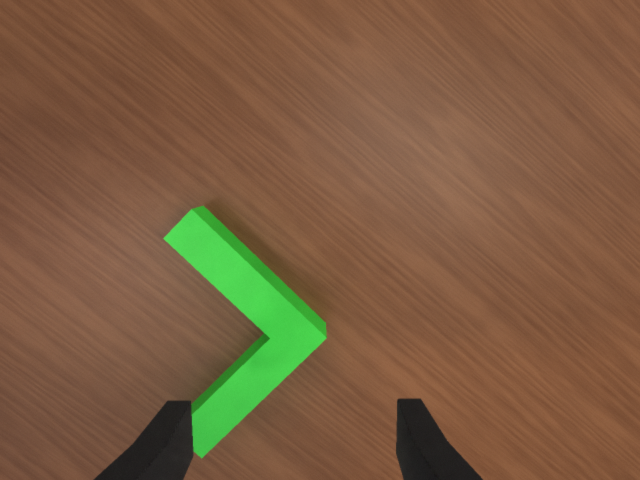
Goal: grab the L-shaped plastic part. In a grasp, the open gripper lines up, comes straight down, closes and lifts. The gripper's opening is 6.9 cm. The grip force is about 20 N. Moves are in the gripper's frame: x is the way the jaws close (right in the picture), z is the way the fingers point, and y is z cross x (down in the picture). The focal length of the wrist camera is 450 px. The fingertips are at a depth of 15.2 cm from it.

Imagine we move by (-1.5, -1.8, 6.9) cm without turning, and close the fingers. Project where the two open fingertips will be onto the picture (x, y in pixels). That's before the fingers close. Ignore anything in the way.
(197, 313) and (340, 312)

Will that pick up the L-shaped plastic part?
Yes

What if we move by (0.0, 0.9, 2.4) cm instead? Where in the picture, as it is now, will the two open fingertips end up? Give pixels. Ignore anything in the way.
(209, 415) and (385, 413)

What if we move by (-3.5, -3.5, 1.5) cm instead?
(100, 316) and (293, 315)

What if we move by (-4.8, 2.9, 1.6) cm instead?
(80, 476) and (262, 474)

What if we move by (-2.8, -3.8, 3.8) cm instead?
(143, 290) and (313, 289)
